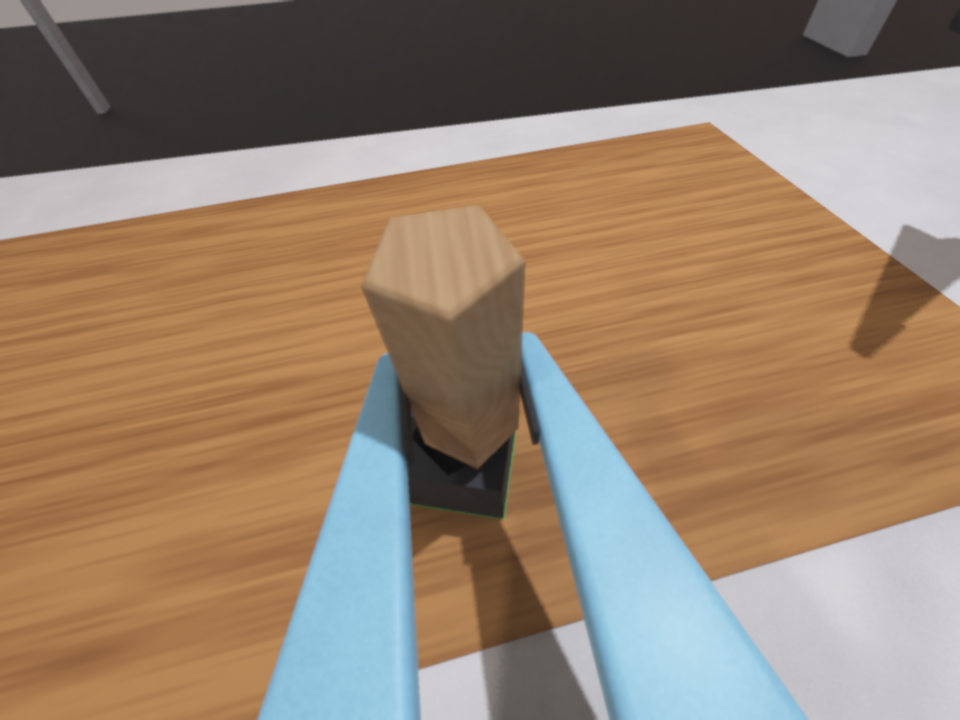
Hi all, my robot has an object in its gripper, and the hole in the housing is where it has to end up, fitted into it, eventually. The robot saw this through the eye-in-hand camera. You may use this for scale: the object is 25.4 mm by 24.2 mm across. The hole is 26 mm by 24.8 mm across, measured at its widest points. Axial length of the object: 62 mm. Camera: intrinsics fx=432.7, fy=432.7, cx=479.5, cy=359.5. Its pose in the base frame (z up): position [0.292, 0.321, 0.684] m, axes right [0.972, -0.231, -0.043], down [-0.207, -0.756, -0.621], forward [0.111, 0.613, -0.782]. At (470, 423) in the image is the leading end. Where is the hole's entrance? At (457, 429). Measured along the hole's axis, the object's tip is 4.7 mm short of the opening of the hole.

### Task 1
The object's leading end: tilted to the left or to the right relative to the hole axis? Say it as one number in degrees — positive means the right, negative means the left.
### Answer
0
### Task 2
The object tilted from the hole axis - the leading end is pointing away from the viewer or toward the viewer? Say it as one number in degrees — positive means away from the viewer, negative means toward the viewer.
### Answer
0
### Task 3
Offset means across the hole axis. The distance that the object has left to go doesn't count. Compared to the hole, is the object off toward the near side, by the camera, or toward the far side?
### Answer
Toward the near side, 1.2 mm.
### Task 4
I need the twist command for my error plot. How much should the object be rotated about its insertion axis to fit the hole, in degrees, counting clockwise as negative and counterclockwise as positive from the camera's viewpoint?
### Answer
-18°
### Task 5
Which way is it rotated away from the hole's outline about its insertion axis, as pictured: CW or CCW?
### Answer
CCW
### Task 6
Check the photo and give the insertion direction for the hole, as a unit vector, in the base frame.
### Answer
[0.03, 0.08, -1.00]
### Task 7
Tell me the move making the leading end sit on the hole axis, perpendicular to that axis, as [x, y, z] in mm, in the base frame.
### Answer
[-3.8, 1.3, 0.0]
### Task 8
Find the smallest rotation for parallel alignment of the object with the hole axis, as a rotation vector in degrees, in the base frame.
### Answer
[0, 0, 0]
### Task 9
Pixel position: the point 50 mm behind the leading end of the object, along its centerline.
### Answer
(449, 302)
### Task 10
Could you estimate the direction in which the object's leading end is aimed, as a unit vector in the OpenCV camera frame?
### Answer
[0.06, 0.55, 0.83]
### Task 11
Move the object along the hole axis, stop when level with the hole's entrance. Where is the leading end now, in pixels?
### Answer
(471, 430)
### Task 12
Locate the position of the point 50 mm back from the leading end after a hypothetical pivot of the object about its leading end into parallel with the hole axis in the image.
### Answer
(449, 302)
